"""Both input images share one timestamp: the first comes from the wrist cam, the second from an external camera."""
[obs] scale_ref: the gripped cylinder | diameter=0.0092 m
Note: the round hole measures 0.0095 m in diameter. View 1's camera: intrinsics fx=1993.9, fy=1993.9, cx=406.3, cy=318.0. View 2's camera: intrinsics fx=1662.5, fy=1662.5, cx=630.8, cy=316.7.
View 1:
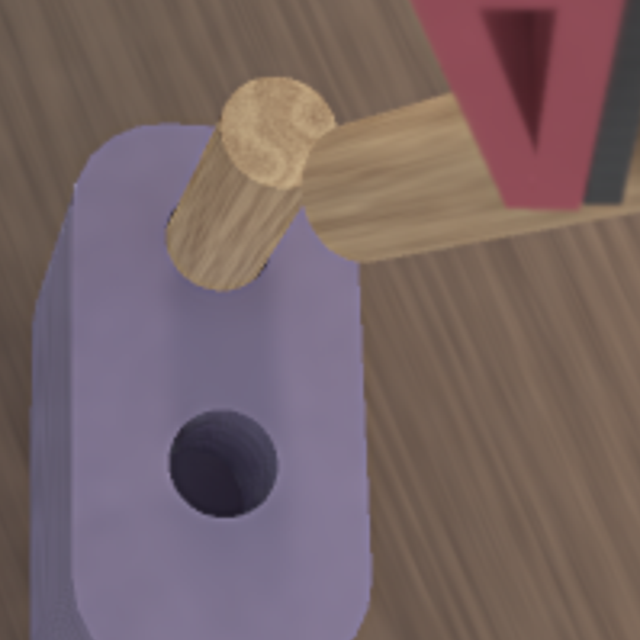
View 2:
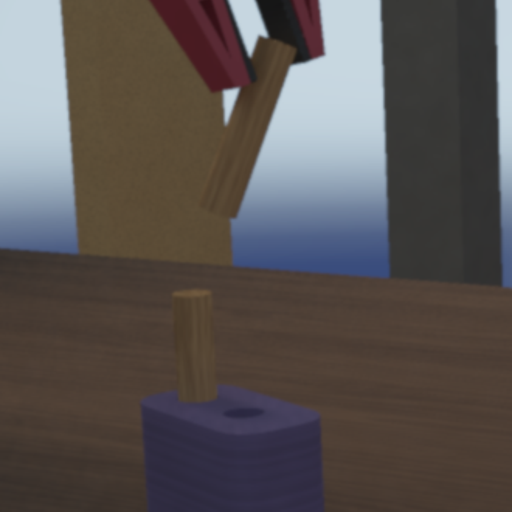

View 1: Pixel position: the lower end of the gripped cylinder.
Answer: x=360, y=193

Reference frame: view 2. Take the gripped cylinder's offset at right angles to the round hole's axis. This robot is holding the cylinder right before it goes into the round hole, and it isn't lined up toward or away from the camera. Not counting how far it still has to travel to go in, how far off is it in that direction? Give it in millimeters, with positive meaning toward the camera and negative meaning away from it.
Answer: -7.0 mm

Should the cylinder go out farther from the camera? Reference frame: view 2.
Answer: No

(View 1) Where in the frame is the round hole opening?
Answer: x=223, y=463

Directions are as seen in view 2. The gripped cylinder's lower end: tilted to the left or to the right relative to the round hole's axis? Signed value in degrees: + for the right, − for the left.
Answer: -22

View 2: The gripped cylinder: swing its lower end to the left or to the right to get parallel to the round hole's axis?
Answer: Right

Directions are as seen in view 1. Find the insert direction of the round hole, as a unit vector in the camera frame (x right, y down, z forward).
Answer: [-0.27, 0.28, 0.92]

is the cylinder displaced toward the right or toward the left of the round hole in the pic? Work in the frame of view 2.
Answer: toward the left

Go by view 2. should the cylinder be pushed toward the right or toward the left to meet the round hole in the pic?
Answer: toward the right

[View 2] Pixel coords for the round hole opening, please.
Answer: x=243, y=412

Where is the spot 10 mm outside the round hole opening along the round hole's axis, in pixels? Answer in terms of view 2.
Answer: x=241, y=371

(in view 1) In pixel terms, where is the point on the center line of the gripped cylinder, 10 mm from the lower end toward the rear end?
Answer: x=450, y=171

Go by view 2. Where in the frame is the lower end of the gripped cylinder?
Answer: x=217, y=211

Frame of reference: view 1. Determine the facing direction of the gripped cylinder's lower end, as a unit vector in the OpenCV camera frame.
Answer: [-0.57, 0.08, 0.82]

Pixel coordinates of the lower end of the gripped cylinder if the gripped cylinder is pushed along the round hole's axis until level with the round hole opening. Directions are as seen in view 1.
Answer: x=228, y=375

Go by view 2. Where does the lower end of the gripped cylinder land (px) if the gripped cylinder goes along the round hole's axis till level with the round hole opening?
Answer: x=228, y=406

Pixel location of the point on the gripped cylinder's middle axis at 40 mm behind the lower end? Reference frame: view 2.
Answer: x=275, y=48

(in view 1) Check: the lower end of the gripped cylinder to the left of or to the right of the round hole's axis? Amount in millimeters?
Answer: Right, 0.2 mm
